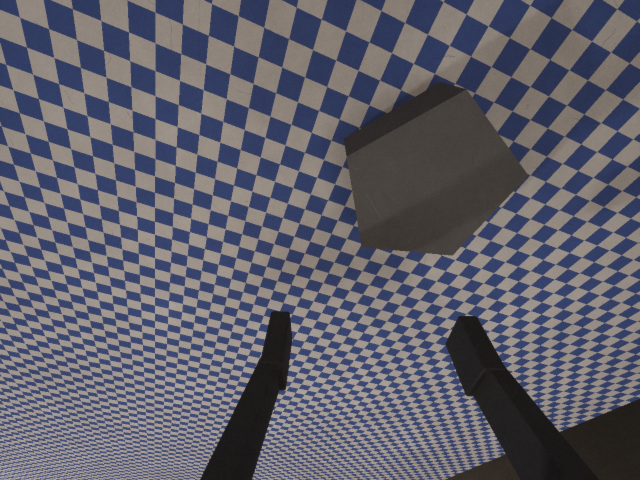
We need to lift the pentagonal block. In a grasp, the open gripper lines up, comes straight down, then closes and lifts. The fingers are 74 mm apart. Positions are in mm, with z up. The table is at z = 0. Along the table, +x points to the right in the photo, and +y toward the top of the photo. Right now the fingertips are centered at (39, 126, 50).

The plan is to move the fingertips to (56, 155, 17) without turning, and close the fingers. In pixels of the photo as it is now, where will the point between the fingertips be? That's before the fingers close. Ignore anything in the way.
(403, 237)

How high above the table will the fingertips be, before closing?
17 mm

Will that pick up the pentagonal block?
Yes.

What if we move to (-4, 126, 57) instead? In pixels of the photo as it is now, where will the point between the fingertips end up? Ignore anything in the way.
(276, 338)

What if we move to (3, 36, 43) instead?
(302, 399)
